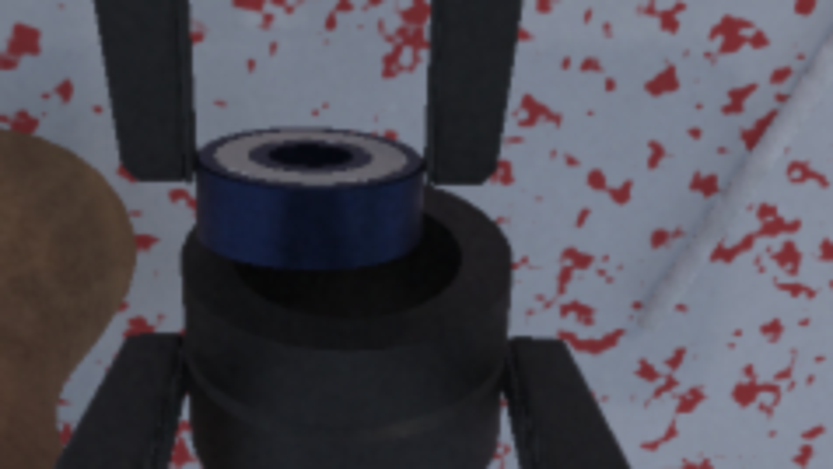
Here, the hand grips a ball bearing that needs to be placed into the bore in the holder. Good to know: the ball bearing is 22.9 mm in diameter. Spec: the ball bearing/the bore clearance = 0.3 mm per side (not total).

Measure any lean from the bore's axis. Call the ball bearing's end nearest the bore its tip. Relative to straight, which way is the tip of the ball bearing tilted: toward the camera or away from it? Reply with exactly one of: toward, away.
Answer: toward
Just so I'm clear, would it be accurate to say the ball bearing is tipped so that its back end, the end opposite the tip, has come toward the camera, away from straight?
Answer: No
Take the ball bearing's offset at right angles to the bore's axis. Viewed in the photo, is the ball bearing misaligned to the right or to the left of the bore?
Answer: Left
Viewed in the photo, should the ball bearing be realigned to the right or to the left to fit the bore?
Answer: Right
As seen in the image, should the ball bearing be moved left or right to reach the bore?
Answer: Right
